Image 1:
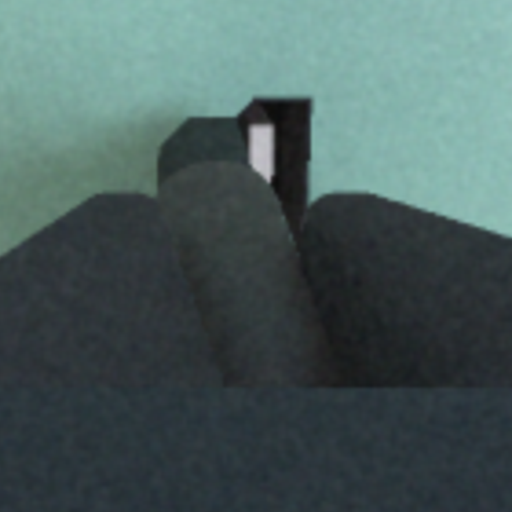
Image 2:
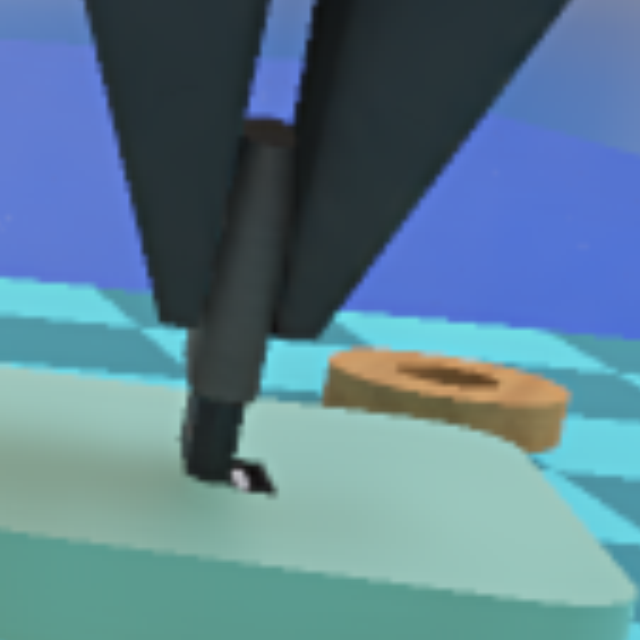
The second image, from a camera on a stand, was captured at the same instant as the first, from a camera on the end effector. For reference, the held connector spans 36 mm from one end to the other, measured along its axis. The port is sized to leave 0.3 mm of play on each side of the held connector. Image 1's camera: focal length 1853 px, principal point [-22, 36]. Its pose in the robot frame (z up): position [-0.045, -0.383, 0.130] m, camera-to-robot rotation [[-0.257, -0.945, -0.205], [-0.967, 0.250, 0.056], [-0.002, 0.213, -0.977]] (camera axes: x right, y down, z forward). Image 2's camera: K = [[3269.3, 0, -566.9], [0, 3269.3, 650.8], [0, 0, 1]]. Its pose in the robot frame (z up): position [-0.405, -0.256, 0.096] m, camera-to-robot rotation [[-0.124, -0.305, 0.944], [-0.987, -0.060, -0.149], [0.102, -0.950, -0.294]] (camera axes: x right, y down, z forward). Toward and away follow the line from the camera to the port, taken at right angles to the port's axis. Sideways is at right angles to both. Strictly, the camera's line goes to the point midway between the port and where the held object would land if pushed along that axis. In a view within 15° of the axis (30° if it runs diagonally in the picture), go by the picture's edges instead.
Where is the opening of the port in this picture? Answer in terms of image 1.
[261, 217]
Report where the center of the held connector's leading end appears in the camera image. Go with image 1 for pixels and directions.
[192, 221]
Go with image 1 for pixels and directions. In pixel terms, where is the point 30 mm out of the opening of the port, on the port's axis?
[357, 420]
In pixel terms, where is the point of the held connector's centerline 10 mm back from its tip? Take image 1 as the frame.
[211, 298]
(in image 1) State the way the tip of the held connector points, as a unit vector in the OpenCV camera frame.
[0.00, -0.34, 0.94]
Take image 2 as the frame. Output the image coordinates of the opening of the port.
[243, 475]
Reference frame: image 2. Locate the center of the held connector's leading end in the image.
[203, 460]
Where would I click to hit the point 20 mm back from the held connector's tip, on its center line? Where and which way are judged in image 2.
[238, 280]
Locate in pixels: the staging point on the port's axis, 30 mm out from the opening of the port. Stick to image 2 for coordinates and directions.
[294, 194]
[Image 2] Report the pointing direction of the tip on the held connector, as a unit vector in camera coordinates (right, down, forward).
[-0.09, 0.90, 0.42]
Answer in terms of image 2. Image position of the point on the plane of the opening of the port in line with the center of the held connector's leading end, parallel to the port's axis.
[201, 469]
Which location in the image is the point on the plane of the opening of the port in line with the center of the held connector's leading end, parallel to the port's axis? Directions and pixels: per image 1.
[190, 215]
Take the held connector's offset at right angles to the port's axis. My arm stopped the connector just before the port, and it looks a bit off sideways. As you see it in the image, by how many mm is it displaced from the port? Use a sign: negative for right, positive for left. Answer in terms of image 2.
+4.3 mm
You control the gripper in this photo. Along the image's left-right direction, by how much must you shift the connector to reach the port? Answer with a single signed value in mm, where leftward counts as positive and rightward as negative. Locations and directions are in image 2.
-4.3 mm
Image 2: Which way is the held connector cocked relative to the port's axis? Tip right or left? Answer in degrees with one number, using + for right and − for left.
-1
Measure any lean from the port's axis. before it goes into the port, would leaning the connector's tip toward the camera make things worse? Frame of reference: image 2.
no
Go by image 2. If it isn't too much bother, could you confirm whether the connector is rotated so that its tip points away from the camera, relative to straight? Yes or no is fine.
Yes
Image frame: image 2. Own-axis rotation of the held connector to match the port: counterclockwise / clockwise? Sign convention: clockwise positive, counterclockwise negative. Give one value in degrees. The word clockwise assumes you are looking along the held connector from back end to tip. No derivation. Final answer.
0
